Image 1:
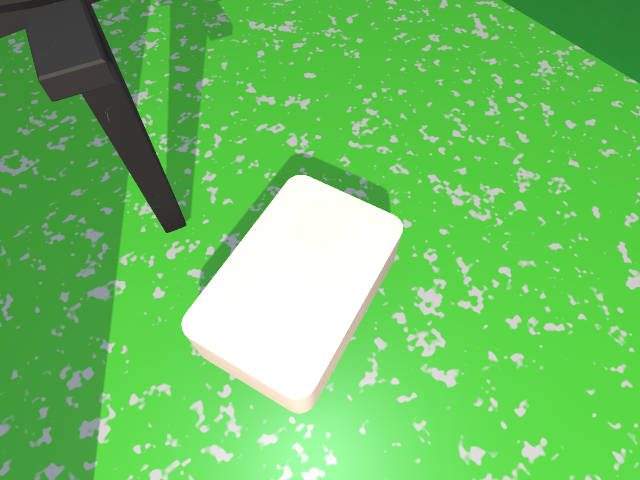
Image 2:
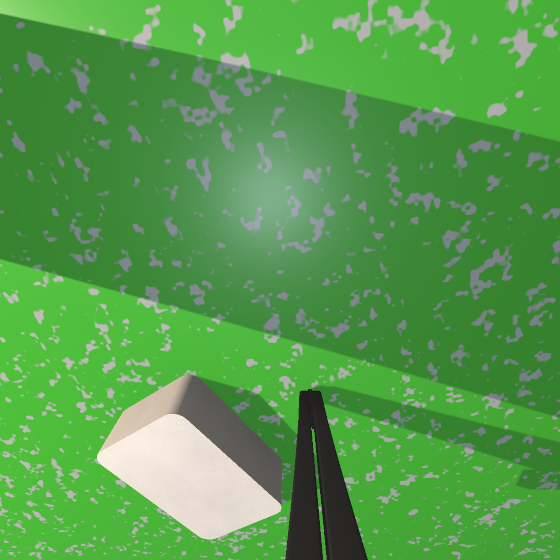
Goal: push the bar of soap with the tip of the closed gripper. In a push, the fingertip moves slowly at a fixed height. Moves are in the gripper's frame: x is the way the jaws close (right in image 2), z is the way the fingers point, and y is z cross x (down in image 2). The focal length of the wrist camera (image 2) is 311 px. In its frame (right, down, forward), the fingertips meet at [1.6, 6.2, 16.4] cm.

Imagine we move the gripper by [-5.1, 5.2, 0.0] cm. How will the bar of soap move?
It slides, and turns clockwise by about 30° (seen from above).
